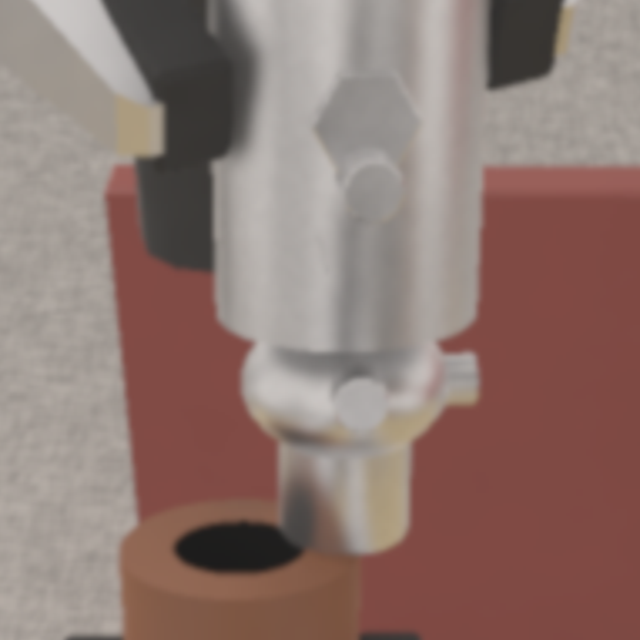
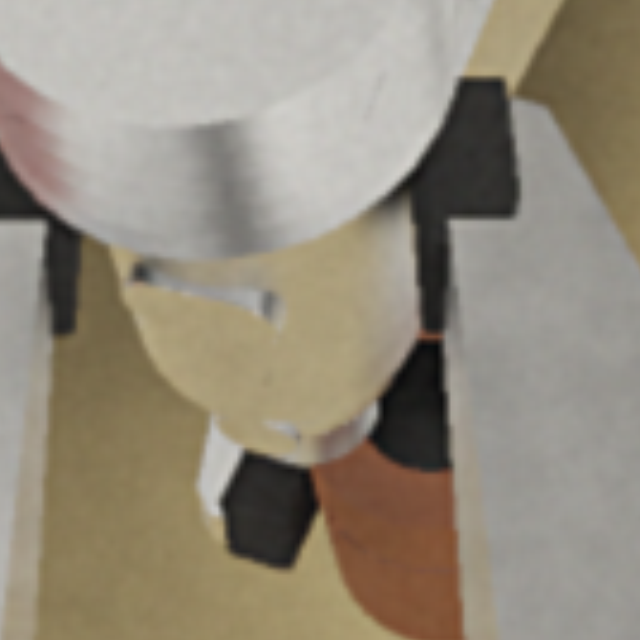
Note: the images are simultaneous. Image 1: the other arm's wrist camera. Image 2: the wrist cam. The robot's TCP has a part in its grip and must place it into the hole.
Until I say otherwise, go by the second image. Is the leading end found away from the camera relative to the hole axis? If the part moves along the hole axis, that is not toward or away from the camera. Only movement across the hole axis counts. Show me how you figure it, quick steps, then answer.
The second image: leading end at [309, 402], hole at [431, 404]
The first image: leading end at [344, 529], hole at [239, 546]
Let g be the gap along the axis, d the offset away from the second image's camera, and s the offset to the right in the second image
s ≈ -8.0 mm
In the second image it looks 1.4 mm out along the axis: 0.42 g + 0.91 d + 0.05 s = 1.4
In the first image it looks 1.1 mm out along the axis: 0.91 g - 0.35 d - 0.21 s = 1.1
Solving: g = 0.1 mm, d = 1.9 mm
So: Yes
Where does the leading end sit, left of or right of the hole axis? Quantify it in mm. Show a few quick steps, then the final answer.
Leading end at [309, 402], hole at [431, 404]
Gap along the axis ≈ 0.1 mm
Pushed straight in, it lands at [309, 402]
Its miss has a component of 119.3 px left
Scale that way ≈ 14.91 px/mm
Offset = 119.3 / 14.91 = 8.0 mm
So: Left, 8.0 mm
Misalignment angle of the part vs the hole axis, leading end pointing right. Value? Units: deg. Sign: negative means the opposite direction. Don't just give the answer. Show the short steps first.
Leading end at [309, 402]
30 mm back along its center line: [255, 185]
If it were straight, that would be at [255, 185]
The difference has a component of 0.0 px left
At about 17.38 px/mm, that's 0.0 / 17.38 = 0.0 mm
Its back end leans asin(0.0 / 30) = 0° that way
So: 0
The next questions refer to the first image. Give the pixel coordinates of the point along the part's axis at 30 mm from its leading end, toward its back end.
[348, 114]
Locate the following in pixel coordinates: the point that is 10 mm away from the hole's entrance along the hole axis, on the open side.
[236, 417]
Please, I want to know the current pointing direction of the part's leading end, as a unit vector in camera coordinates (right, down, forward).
[0.02, 0.85, 0.52]
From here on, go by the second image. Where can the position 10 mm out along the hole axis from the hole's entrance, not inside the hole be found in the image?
[421, 339]
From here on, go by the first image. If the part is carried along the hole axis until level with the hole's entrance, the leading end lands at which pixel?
[344, 531]
